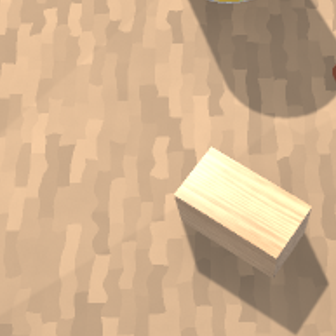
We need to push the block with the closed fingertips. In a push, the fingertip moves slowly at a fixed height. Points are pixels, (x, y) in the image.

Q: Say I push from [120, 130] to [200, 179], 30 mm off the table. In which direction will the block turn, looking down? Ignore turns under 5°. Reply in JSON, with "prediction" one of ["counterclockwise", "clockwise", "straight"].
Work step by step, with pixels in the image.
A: In the image, it goes mostly right.
The center of mass is at [242, 214]. Projected to the push's height, it's at [242, 204].
The push's line passes through the center of mass.
Pushing right, through the center of mass, slides it with almost no turn.
Answer: {"prediction": "straight"}
